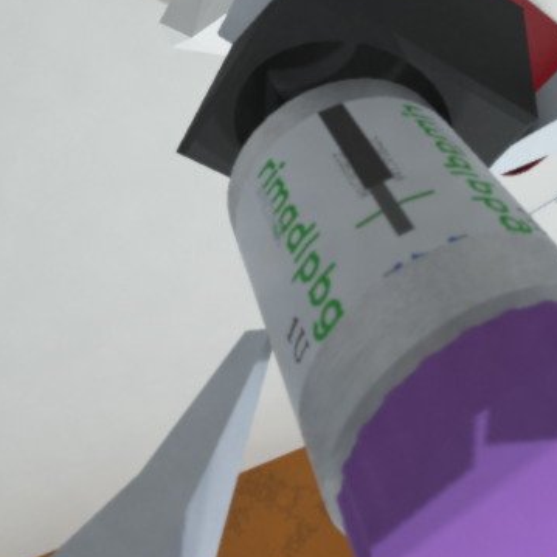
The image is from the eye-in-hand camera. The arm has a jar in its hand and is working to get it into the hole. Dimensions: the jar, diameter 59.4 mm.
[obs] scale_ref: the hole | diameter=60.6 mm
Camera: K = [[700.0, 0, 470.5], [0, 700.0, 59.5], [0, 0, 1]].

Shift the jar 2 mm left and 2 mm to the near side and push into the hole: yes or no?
No. Tilt the jar's back end 25° left and 13° to the far side, pivoting on its leading end. Then make that move, and guide it straight in.

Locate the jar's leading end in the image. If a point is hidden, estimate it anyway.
(342, 176)

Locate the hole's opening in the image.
(344, 132)

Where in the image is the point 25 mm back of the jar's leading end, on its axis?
(376, 233)

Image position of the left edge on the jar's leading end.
(235, 181)

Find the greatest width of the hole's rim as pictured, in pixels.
219 px

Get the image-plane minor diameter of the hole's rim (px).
167 px

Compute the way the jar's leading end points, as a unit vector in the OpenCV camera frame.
[-0.47, -0.41, 0.78]

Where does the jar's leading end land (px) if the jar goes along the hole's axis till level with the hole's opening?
(349, 140)
